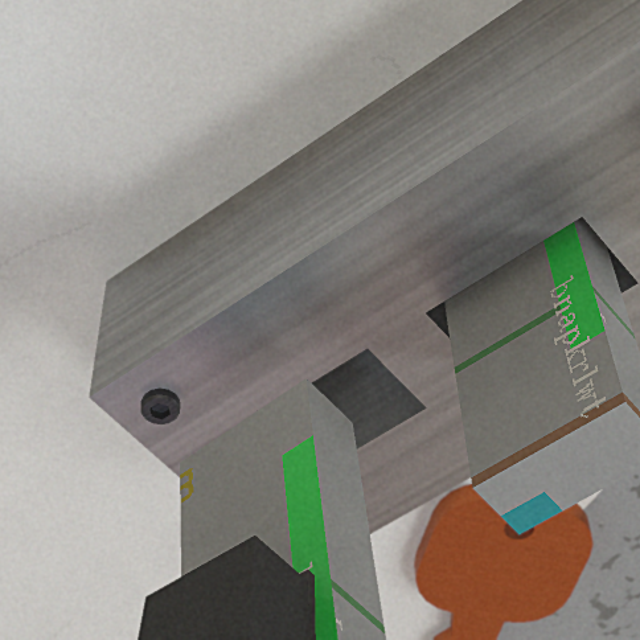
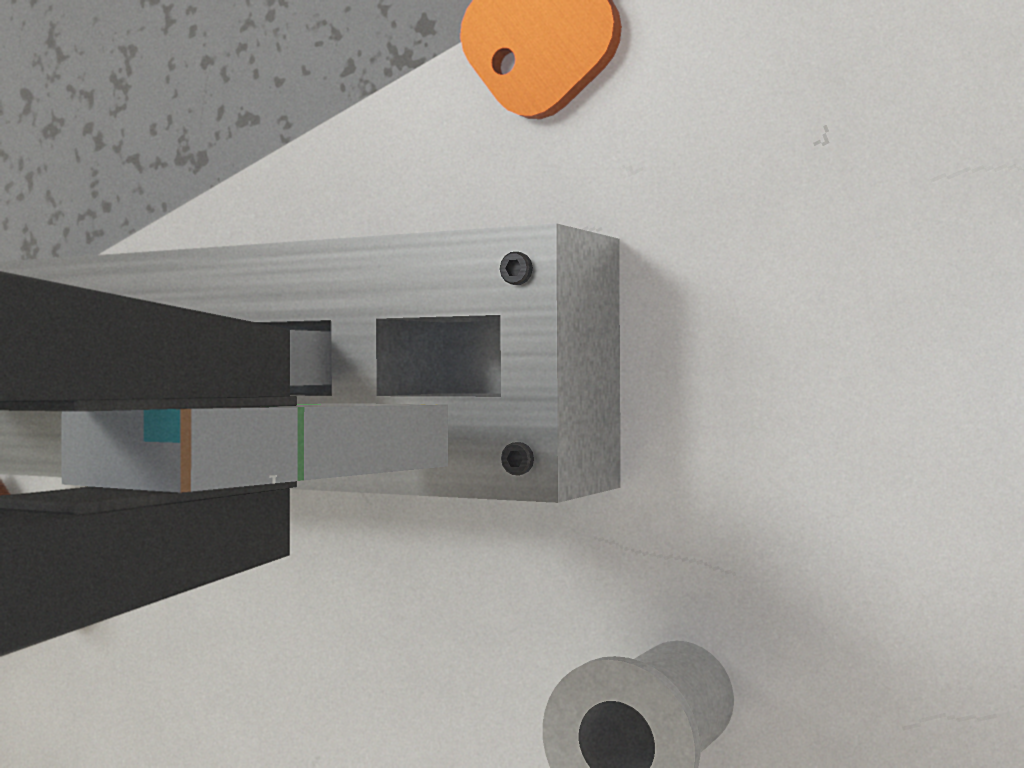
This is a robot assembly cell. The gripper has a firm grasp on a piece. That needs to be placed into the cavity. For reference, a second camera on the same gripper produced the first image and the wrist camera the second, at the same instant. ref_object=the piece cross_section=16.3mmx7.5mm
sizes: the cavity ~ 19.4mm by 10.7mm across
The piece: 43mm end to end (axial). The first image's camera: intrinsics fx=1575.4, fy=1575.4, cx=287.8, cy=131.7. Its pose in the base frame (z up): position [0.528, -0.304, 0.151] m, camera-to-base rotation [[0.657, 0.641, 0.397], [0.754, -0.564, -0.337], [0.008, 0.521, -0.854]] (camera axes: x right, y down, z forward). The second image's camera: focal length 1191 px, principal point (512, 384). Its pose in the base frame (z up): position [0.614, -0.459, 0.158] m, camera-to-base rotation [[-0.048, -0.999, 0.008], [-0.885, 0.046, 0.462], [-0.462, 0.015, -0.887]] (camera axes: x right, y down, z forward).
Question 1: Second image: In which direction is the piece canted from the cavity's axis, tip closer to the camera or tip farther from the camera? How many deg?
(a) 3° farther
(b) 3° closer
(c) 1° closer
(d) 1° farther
b
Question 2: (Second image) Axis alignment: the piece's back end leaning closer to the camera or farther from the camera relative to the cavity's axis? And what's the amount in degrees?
Farther, 3°
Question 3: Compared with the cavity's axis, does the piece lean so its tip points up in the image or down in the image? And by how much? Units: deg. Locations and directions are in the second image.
Down, 1°
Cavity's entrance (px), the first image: (325, 421)
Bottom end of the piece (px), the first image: (265, 442)
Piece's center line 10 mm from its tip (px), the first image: (271, 513)
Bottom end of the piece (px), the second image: (394, 434)
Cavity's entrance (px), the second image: (436, 356)
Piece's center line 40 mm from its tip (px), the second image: (145, 446)
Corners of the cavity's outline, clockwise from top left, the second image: (375, 318), (500, 314), (501, 396), (376, 396)
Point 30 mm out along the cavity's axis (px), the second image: (297, 355)
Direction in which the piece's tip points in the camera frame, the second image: [0.51, 0.00, 0.86]
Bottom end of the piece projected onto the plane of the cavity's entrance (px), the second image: (440, 429)
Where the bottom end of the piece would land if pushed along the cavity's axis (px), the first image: (266, 369)
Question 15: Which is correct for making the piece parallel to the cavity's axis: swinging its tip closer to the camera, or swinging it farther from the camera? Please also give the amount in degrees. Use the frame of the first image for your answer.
Closer, 1°
